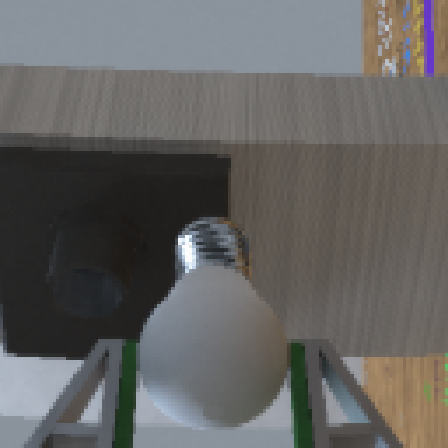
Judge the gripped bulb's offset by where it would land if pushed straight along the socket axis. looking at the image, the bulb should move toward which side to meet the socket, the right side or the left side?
the left side

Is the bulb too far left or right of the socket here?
right

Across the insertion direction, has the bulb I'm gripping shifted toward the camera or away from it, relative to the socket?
It has shifted toward the camera.
